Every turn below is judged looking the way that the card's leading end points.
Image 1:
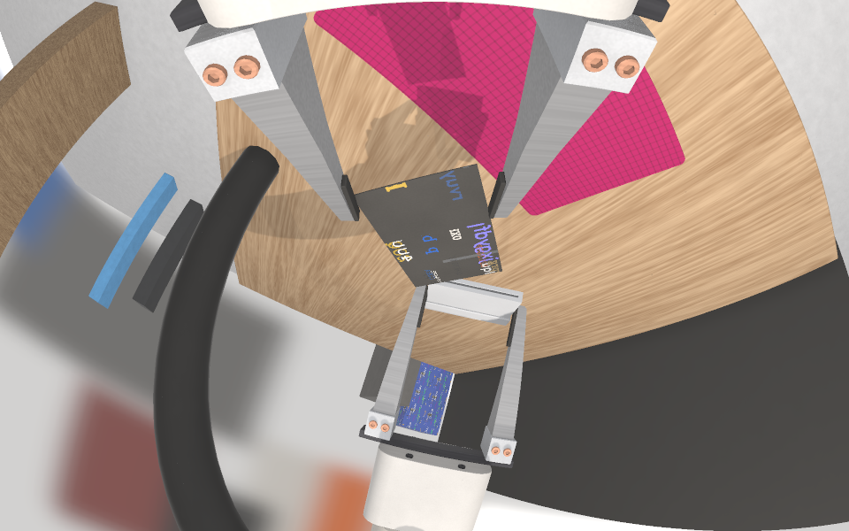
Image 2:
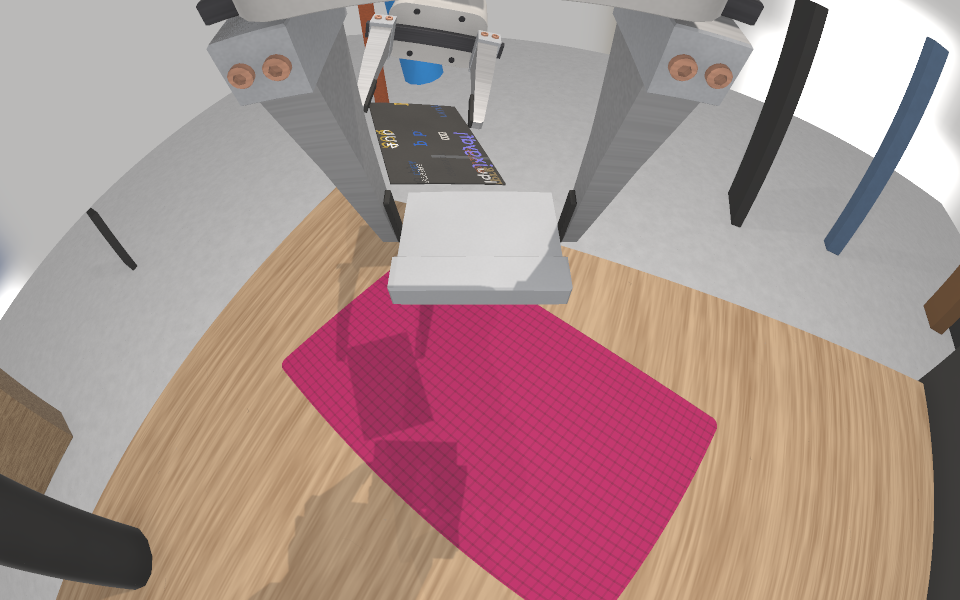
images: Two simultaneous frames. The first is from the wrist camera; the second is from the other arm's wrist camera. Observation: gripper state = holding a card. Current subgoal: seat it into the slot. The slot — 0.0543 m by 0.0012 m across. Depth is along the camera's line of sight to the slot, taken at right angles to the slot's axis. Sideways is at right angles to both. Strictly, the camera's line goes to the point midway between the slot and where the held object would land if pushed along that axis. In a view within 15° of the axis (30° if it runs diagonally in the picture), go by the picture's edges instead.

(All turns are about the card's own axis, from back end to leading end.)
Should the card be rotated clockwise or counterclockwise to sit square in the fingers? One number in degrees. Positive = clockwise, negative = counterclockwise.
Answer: 1
